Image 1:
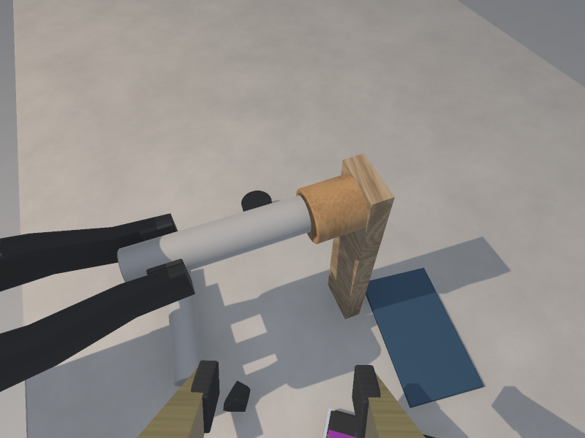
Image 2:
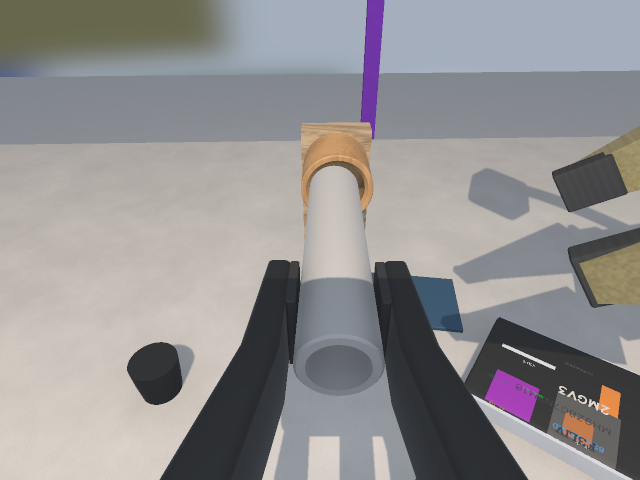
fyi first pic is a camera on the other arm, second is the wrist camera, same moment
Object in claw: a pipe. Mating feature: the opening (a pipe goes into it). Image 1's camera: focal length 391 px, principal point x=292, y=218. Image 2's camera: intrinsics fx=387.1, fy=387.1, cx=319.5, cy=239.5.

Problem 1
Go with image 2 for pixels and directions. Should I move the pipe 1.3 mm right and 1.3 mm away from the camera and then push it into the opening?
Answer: Yes. It's already straight, so go ahead.
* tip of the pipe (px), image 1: x=303, y=213
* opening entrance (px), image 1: x=306, y=216
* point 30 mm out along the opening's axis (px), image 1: x=249, y=235
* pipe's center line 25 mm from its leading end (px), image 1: x=255, y=228
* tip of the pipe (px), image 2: x=333, y=188
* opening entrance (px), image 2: x=337, y=190
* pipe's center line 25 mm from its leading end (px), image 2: x=334, y=220
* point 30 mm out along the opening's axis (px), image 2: x=339, y=230
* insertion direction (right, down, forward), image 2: [0.01, -0.56, 0.83]
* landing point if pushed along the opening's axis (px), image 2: x=333, y=187
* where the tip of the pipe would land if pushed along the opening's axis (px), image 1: x=305, y=213
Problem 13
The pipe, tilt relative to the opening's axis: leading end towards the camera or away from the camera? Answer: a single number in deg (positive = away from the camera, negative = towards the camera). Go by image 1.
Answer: 0.8
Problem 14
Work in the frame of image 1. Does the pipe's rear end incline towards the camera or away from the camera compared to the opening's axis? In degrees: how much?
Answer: 0.8° towards
